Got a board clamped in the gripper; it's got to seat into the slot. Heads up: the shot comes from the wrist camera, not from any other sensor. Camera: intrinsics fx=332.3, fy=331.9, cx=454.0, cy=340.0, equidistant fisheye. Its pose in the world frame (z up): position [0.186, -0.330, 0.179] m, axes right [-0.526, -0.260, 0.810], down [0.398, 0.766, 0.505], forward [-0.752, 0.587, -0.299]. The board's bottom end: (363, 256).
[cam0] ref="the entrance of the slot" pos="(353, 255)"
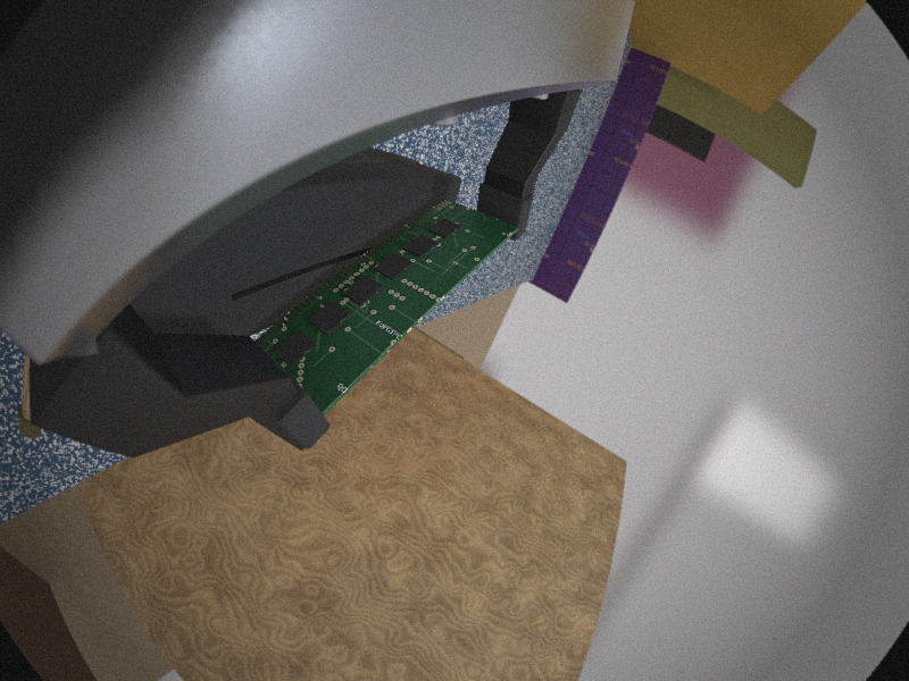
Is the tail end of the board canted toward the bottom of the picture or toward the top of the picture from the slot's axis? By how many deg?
1° up

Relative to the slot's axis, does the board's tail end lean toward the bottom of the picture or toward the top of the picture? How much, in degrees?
1° up

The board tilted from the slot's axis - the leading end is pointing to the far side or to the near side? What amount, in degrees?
2° to the far side

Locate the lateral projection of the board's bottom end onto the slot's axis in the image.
(364, 261)

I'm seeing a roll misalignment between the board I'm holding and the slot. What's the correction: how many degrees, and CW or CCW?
21° CW

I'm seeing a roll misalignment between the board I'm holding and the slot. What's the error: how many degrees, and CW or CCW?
21° CCW

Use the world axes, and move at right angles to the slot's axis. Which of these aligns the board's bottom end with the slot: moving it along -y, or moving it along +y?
+y

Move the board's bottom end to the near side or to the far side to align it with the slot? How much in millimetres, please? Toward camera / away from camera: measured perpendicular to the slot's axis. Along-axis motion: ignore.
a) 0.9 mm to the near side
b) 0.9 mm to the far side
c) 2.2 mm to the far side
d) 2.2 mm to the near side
c

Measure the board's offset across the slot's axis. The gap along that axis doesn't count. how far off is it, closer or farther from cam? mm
closer, 2.2 mm

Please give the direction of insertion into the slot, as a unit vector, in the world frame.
[0.00, 0.00, -1.00]

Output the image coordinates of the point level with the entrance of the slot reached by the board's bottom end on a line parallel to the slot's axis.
(351, 249)

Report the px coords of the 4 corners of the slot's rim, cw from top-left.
(237, 292), (427, 232), (426, 236), (238, 298)

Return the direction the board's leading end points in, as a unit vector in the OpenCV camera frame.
[-0.81, -0.48, 0.34]

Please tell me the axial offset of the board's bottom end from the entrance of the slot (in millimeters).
6.2
